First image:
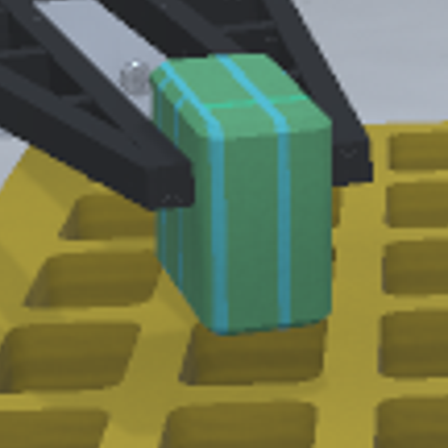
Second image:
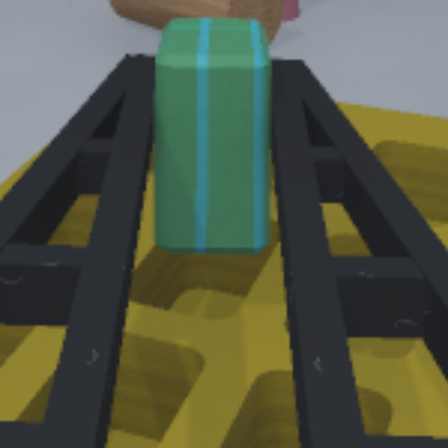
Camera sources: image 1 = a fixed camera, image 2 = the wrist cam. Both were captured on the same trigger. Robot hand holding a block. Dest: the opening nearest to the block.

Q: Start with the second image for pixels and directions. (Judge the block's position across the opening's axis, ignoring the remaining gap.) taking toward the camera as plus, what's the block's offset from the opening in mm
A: +2 mm

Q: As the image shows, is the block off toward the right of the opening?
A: Yes

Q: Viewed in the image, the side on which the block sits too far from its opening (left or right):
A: Right

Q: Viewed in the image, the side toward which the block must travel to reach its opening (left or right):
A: Left

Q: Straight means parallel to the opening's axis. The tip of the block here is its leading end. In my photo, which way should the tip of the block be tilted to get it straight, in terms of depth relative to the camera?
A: Away from the camera

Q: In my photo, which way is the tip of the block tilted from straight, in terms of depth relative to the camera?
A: Toward the camera

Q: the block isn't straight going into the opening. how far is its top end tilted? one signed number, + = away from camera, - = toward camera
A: +7°

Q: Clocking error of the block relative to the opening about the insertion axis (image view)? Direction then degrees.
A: CCW 19 deg

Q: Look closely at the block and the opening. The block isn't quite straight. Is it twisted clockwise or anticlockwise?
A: anticlockwise
